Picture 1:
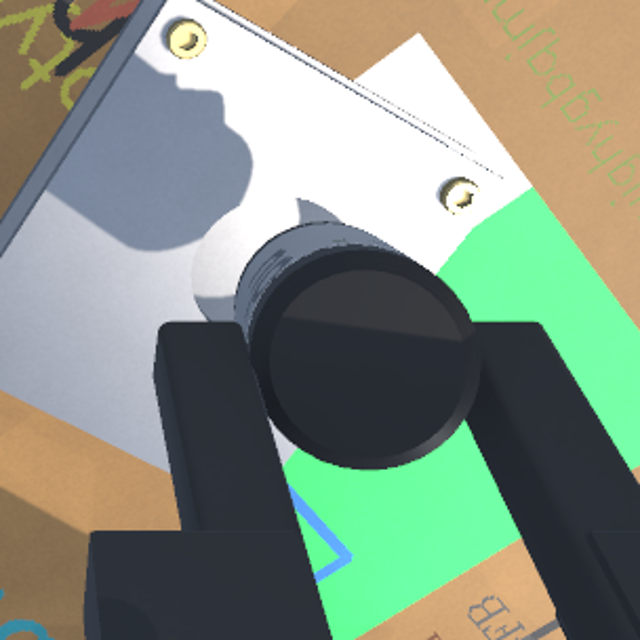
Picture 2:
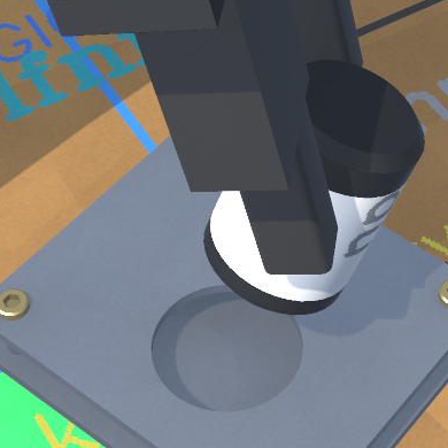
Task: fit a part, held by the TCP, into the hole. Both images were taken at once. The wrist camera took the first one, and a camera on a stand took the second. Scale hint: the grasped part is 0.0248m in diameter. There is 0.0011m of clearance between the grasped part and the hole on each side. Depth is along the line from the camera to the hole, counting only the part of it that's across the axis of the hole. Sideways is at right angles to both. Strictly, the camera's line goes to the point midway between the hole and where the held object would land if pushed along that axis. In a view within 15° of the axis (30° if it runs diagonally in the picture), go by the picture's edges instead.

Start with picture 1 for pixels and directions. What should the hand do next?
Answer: Swing the part's back end 21.3° away from the viewer, pivoting on its leading end. Move the part 4 mm to the left and 6 mm away from the viewer. Then slide it straight in.
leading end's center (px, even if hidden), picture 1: [323, 308]
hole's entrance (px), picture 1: [274, 272]
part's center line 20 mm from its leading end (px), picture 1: [344, 335]
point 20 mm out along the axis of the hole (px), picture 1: [307, 335]
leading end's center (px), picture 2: [270, 264]
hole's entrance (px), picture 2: [227, 346]
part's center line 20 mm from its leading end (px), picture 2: [315, 180]
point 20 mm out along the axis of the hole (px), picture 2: [226, 278]
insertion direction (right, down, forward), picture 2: [-0.04, 0.68, 0.73]
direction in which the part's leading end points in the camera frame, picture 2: [-0.38, 0.72, 0.58]
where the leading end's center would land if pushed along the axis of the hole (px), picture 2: [268, 351]
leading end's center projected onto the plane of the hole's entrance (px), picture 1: [278, 231]
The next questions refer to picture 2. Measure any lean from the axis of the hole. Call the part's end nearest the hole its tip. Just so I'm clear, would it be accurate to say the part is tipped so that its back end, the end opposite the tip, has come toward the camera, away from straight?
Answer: No
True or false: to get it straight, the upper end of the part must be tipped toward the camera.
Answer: True
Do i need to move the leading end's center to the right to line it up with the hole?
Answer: no
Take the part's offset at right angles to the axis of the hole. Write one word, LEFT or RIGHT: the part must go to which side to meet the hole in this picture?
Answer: LEFT
